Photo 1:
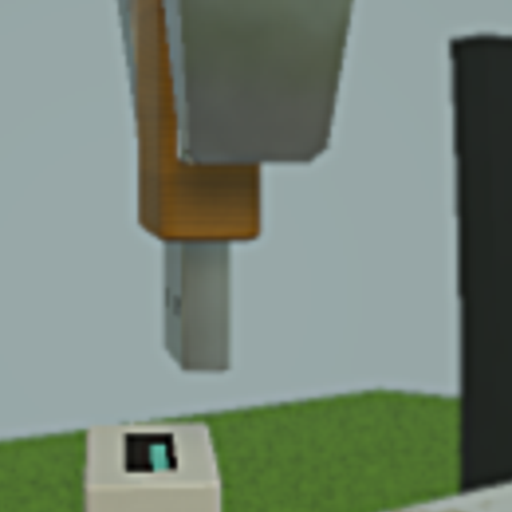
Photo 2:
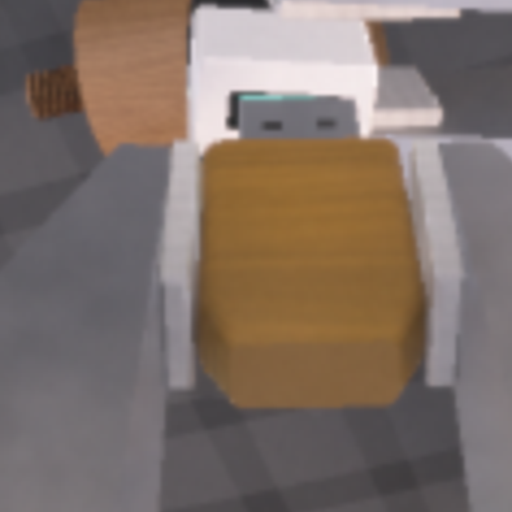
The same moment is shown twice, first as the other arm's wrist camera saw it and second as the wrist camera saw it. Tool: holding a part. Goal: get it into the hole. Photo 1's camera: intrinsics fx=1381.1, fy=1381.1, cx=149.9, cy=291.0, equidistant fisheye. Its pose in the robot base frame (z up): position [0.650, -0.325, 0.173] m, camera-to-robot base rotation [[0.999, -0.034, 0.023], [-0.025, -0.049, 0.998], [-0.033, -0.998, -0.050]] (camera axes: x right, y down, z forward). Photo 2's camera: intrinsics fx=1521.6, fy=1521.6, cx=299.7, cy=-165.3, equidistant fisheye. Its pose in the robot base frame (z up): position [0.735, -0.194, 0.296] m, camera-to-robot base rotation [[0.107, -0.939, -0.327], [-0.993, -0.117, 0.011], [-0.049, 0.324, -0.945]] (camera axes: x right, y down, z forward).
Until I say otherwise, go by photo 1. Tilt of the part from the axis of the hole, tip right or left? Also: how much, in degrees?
0°

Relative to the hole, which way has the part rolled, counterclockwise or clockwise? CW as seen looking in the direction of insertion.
counterclockwise

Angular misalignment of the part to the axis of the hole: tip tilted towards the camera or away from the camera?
towards
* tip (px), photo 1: (196, 360)
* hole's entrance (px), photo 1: (149, 451)
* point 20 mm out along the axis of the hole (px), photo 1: (146, 245)
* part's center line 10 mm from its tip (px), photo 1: (196, 255)
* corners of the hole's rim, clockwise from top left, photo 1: (123, 433), (172, 432), (178, 471), (124, 472)
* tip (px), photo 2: (297, 117)
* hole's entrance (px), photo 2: (283, 112)
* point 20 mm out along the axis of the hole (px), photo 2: (300, 212)
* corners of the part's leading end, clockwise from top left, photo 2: (238, 98), (356, 96), (355, 135), (239, 136)
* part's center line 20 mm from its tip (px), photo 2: (304, 221)
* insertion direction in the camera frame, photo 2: [-0.09, -0.33, 0.94]
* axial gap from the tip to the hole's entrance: 8.9 mm
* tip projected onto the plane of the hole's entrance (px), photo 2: (290, 76)
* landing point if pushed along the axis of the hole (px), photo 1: (197, 450)

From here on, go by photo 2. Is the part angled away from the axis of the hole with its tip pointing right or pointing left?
right

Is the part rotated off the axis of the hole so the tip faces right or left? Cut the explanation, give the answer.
right
